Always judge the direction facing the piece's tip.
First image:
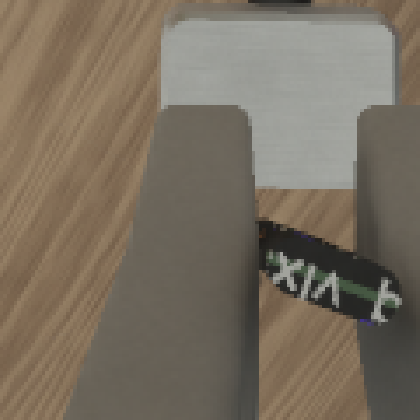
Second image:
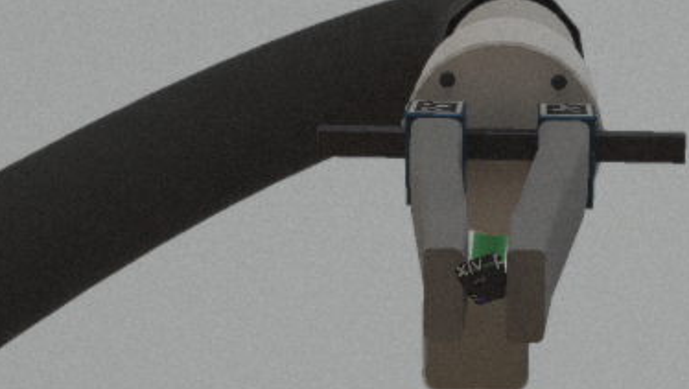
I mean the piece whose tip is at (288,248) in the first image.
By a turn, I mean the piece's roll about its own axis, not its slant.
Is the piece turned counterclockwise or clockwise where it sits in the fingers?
counterclockwise
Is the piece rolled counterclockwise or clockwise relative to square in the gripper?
counterclockwise
